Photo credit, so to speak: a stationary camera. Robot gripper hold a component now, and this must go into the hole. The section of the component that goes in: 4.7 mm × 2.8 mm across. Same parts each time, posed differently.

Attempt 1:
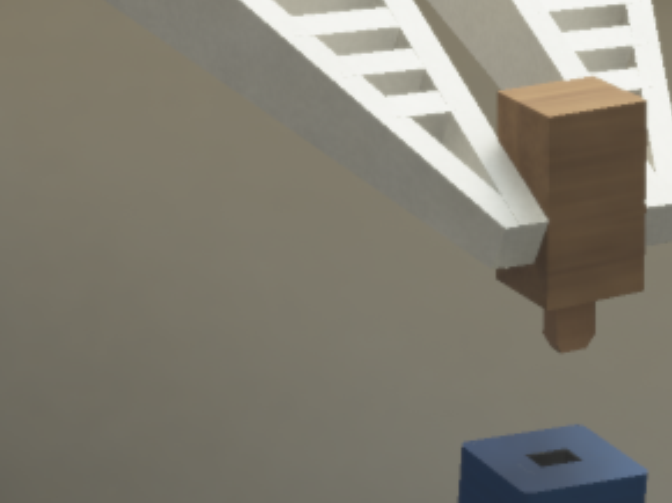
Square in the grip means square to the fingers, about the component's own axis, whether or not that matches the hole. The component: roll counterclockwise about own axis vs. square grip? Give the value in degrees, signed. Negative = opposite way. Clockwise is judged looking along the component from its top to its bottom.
0

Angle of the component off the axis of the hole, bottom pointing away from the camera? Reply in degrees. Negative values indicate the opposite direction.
2

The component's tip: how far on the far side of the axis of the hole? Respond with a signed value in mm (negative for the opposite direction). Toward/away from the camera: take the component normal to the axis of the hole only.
1.6

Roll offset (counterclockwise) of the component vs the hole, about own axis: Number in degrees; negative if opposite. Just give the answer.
0

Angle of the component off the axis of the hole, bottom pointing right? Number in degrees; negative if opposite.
4
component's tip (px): x=568, y=347
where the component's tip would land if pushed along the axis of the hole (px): x=560, y=452
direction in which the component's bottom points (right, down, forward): [0.02, 0.97, 0.25]

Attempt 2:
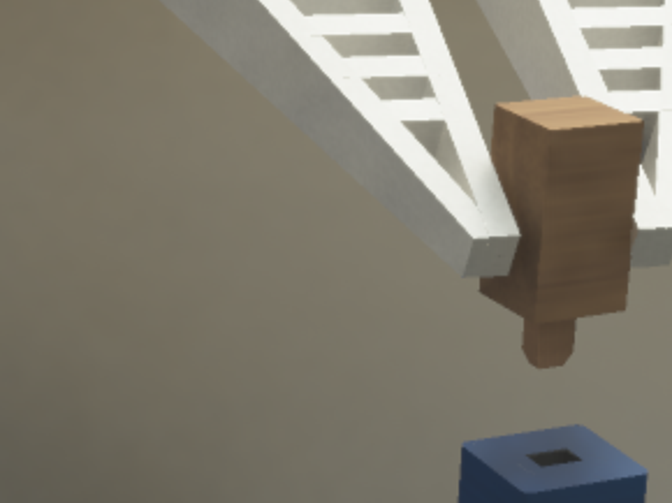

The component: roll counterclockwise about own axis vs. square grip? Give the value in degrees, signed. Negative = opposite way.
13

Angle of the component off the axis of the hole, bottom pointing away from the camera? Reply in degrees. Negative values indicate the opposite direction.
-1

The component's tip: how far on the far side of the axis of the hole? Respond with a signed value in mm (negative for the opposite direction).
2.4

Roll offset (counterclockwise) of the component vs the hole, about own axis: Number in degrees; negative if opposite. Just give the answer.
3

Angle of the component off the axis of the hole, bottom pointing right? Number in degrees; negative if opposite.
-1
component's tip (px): x=546, y=364
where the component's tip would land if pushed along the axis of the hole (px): x=539, y=446
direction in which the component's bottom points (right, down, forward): [-0.06, 0.97, 0.21]

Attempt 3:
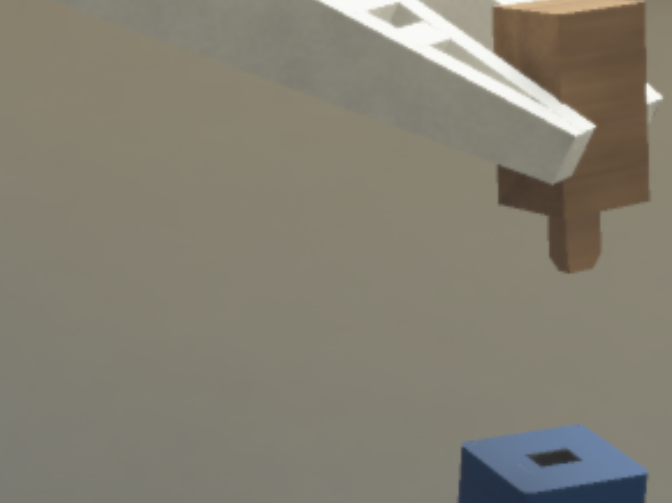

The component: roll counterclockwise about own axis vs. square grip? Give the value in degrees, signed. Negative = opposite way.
-26

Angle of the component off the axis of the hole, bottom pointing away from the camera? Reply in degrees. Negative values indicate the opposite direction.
-5

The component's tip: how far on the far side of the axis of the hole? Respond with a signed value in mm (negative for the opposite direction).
-0.9

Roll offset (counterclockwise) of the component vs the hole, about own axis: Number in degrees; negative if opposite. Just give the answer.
10

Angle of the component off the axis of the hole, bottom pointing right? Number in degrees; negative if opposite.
6
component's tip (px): x=575, y=269
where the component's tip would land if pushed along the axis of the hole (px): x=560, y=461
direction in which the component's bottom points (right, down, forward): [0.04, 0.99, 0.12]

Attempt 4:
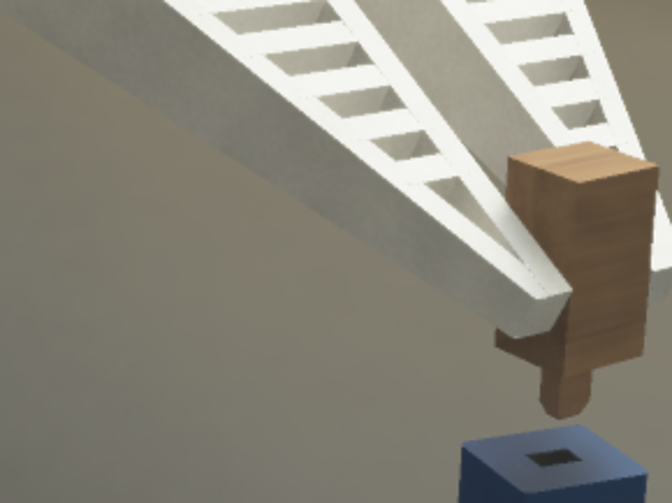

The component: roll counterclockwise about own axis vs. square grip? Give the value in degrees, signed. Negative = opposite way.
0

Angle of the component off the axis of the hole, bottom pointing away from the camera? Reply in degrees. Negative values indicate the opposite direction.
0

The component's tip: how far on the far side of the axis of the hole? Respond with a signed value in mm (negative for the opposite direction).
-1.0

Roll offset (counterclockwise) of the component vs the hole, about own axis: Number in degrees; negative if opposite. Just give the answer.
13

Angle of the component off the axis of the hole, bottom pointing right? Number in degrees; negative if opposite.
0
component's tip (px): x=563, y=414
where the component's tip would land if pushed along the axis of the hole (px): x=559, y=461
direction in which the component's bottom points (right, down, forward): [-0.05, 0.97, 0.22]

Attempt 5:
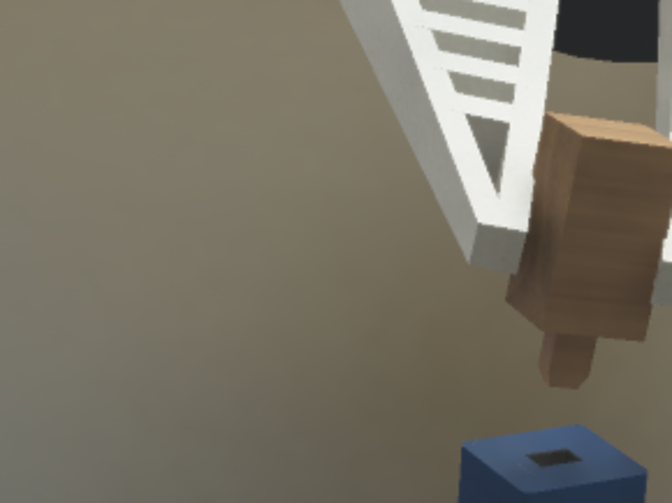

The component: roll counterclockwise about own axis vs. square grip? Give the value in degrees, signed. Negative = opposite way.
22

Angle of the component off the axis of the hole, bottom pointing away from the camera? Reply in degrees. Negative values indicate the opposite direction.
-6

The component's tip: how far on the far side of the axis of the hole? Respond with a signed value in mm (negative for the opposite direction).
-0.1

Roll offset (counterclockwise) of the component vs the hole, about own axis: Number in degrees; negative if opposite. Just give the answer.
-10

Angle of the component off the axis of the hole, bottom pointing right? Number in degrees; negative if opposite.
-7
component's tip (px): x=560, y=385
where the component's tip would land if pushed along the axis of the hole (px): x=554, y=457
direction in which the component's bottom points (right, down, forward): [-0.19, 0.97, 0.14]

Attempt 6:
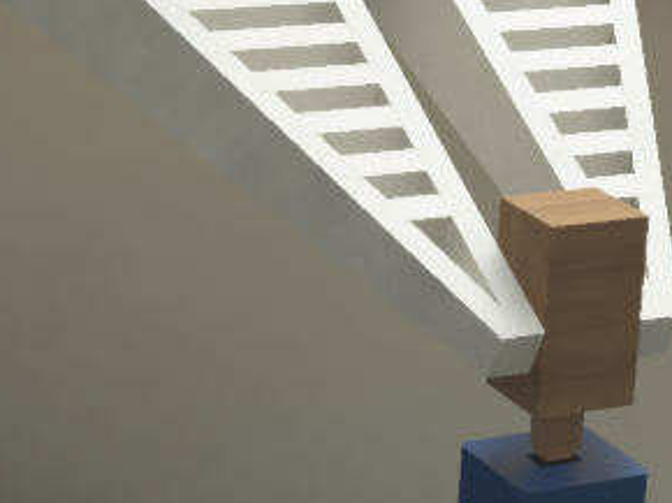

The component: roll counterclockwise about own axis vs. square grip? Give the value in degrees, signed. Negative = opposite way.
0

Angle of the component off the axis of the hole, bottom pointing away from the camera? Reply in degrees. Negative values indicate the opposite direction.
0

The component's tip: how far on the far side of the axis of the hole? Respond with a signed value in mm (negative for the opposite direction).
0.0

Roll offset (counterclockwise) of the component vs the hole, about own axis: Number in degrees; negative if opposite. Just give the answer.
0

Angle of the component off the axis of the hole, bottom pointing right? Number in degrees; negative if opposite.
0
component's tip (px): x=554, y=456
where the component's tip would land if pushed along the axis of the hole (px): x=554, y=457
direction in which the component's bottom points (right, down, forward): [-0.05, 0.97, 0.22]

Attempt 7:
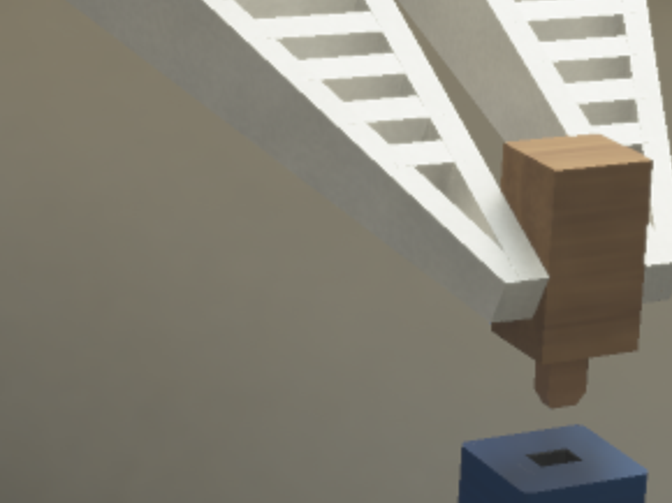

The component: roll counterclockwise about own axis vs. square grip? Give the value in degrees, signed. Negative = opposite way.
0

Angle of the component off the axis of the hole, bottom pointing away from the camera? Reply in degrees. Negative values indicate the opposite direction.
0

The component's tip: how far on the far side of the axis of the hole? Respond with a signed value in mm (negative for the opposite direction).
0.0

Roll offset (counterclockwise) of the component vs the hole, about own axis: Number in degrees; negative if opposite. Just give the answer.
0

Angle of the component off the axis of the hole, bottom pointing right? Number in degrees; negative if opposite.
0
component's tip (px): x=559, y=403
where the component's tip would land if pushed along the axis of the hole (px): x=554, y=457
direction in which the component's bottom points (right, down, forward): [-0.04, 0.97, 0.22]

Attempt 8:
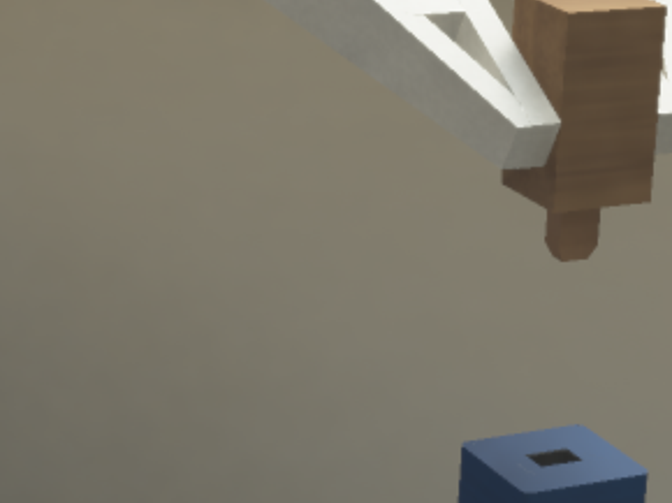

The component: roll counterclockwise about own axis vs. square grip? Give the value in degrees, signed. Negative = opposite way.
0

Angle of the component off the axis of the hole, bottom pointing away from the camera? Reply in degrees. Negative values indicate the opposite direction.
0

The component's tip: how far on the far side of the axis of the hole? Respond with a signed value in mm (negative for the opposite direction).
0.0

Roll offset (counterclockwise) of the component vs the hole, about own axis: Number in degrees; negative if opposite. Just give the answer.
0

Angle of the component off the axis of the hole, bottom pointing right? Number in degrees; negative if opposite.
0
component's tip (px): x=570, y=257
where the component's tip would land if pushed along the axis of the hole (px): x=554, y=457
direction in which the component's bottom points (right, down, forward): [-0.05, 0.97, 0.22]
